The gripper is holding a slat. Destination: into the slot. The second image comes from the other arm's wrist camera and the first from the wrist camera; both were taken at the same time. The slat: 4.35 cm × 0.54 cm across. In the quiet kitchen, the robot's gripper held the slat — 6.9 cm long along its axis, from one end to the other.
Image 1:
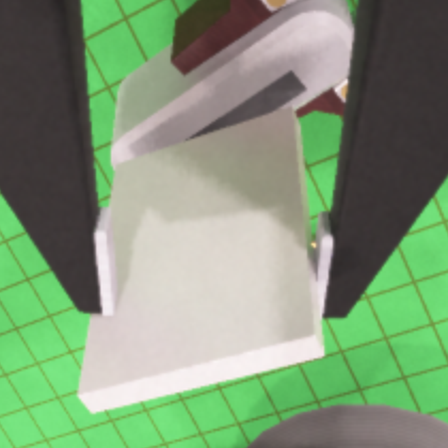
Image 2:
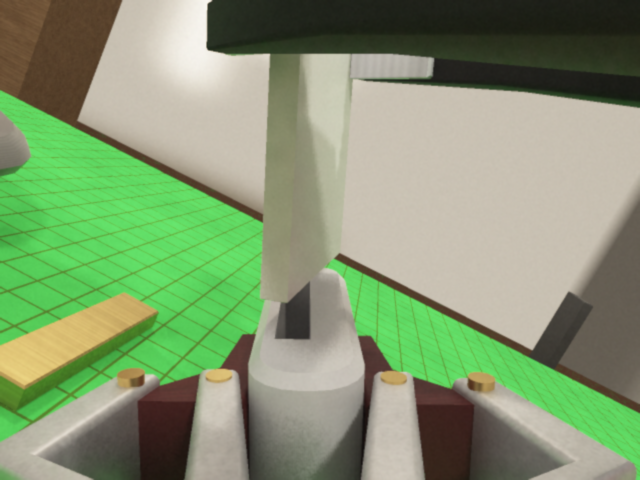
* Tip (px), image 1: (206, 144)
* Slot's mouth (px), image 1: (220, 131)
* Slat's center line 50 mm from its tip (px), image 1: (200, 298)
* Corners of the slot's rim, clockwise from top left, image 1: (140, 169), (291, 69), (307, 89), (158, 186)
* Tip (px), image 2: (306, 272)
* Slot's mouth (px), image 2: (295, 298)
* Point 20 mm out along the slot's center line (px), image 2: (296, 210)
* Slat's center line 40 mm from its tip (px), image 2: (317, 89)
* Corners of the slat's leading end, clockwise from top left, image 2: (259, 299), (320, 250), (340, 252), (287, 303)
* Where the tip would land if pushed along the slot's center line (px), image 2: (306, 295)
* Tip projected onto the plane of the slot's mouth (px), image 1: (206, 130)

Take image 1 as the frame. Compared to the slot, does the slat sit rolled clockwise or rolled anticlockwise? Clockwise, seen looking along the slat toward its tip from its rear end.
Clockwise

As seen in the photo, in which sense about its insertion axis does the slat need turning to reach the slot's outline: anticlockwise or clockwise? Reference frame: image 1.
anticlockwise

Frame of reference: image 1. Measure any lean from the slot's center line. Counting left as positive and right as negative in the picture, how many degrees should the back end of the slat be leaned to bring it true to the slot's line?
-2°

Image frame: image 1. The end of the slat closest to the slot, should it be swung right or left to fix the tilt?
It should be swung left.

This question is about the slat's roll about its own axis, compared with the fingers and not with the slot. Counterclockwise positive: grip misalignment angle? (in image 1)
+23°

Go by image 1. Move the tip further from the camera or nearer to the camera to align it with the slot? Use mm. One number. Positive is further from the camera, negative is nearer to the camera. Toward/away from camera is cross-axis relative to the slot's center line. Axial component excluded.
0.4

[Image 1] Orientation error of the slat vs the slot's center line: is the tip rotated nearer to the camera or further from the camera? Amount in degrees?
Further, 2°
